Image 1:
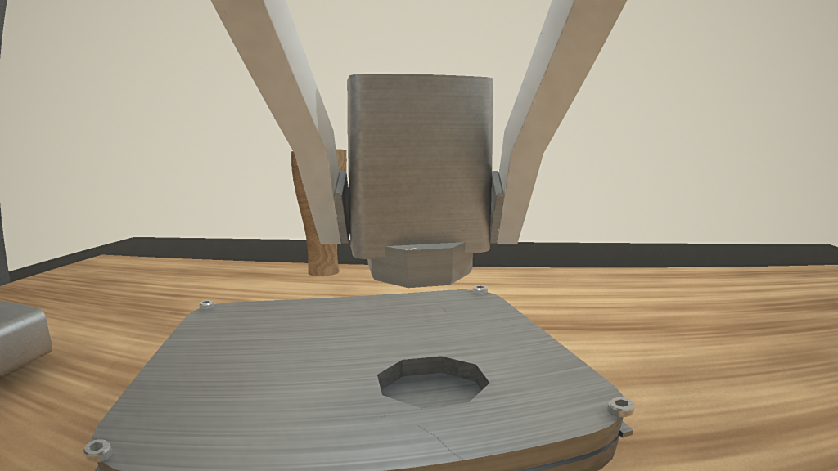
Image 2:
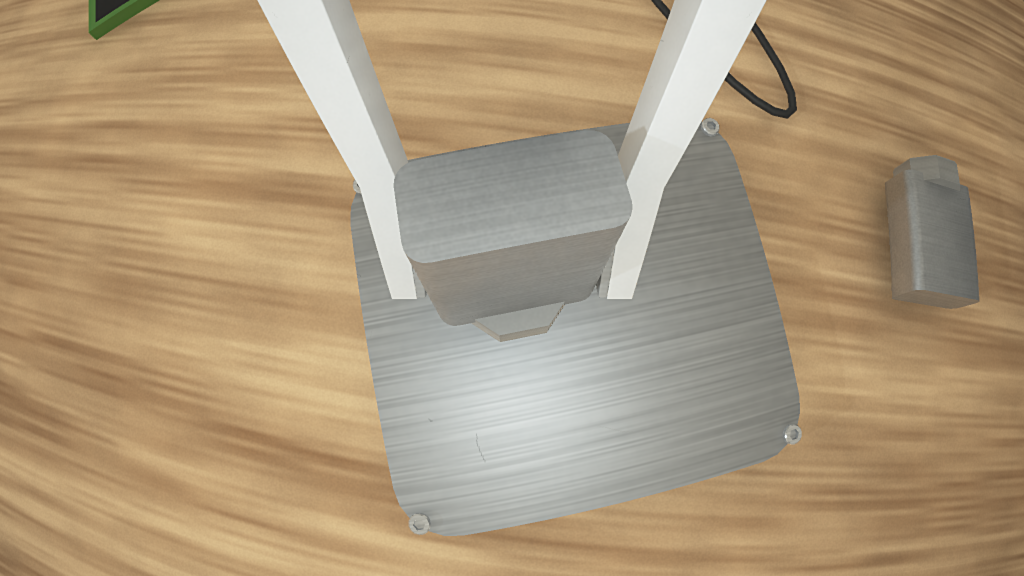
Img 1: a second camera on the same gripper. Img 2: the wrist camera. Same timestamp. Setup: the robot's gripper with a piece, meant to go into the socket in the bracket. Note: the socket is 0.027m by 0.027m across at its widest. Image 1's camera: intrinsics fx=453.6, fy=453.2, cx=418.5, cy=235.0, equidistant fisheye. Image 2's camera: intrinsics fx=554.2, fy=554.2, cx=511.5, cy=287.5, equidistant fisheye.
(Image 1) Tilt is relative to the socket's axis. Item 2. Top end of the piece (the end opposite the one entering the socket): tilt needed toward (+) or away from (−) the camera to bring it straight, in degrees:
-4.3°
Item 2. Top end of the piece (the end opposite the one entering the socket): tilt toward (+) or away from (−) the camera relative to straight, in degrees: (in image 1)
4.3°
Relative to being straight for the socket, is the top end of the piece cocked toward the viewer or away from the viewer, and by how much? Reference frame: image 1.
Toward the viewer, 4.3°
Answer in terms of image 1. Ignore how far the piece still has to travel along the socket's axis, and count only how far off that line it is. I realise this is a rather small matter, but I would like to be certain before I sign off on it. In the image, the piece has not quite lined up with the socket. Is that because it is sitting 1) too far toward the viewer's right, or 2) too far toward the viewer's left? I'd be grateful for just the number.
2
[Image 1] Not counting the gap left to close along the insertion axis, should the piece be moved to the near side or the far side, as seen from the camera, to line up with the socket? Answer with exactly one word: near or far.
near
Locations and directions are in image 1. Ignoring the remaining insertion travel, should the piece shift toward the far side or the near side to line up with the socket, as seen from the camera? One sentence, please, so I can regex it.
It should shift toward the near side.
